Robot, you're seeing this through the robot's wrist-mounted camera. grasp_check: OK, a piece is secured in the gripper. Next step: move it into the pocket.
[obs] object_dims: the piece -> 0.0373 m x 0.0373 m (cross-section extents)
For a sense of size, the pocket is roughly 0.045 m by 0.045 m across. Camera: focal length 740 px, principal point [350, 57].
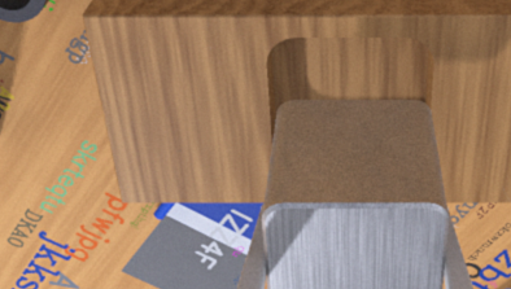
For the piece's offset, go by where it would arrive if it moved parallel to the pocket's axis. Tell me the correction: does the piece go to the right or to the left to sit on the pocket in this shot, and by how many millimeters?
To the left, 0.9 millimeters
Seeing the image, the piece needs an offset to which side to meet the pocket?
The left
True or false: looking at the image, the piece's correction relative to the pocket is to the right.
False
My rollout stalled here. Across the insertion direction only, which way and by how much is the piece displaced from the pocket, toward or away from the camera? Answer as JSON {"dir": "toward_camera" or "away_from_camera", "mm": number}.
{"dir": "toward_camera", "mm": 0.8}
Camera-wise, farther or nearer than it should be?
Nearer
